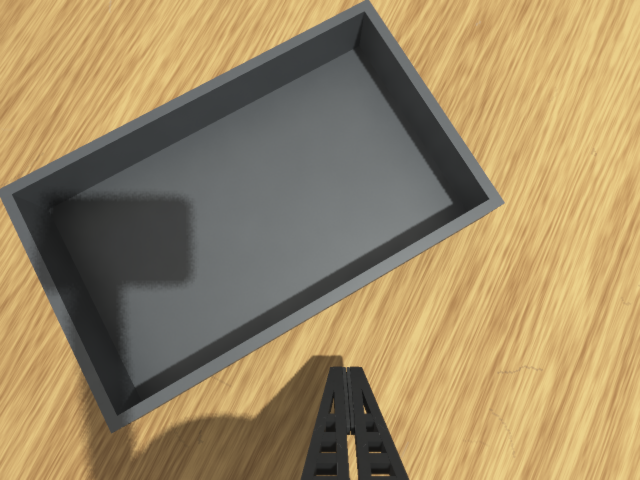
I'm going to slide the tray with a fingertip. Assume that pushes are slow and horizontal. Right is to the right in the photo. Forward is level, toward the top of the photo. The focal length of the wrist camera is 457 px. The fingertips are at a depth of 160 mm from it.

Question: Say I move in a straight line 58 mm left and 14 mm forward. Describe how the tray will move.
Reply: It slides, and turns clockwise by about 15° (seen from above).
